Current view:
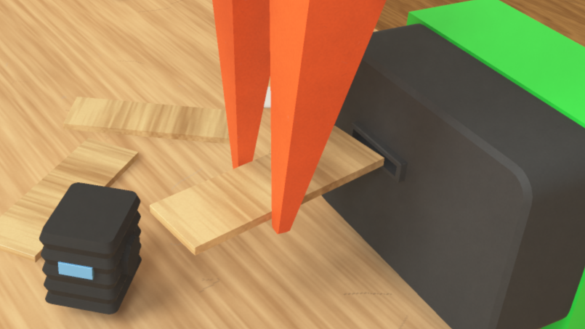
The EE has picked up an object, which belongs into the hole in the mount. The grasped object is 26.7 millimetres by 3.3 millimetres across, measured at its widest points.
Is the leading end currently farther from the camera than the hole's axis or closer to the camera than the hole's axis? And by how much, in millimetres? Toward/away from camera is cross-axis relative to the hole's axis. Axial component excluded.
farther, 4.0 mm
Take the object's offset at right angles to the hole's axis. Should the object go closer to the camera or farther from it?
Closer
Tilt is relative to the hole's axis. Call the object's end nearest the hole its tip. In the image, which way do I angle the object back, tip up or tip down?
Tip down
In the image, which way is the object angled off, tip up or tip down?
Tip up
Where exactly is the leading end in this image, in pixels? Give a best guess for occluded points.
(358, 144)
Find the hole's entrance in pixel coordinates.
(373, 151)
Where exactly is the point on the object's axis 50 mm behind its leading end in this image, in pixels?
(252, 193)
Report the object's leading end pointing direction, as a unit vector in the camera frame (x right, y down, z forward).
[0.79, -0.33, 0.51]
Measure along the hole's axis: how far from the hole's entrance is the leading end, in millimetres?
2.8 mm
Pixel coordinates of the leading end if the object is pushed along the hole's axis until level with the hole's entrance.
(365, 143)
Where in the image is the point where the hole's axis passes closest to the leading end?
(367, 153)
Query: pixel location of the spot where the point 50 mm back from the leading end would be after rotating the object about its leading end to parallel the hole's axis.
(240, 175)
